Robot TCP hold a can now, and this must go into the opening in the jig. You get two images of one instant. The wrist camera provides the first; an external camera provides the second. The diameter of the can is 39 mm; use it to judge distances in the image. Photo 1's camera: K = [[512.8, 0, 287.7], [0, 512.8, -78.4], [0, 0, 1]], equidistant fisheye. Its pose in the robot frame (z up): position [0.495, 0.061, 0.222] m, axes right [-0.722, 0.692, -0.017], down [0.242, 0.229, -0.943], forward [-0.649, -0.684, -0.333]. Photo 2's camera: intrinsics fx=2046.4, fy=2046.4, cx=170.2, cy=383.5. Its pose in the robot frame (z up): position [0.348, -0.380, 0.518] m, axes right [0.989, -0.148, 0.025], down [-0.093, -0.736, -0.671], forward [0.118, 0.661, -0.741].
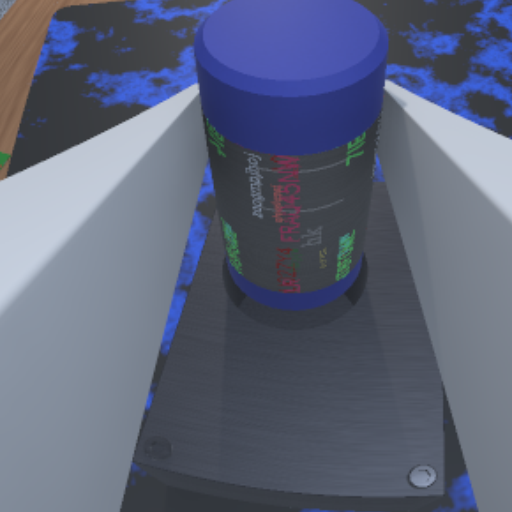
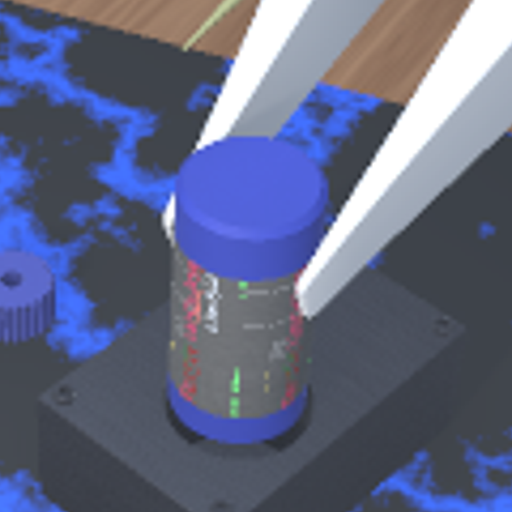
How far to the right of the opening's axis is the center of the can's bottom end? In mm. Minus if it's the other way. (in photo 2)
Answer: -1
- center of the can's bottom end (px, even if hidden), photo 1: [294, 257]
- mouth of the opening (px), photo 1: [295, 268]
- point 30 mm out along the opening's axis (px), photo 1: [294, 209]
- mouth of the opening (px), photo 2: [238, 401]
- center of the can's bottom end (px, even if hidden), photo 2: [236, 395]
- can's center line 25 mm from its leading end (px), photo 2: [241, 334]
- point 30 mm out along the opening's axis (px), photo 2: [244, 328]
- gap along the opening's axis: 4 mm
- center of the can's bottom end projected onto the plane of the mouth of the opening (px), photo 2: [236, 404]
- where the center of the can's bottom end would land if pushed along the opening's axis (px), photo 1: [294, 264]
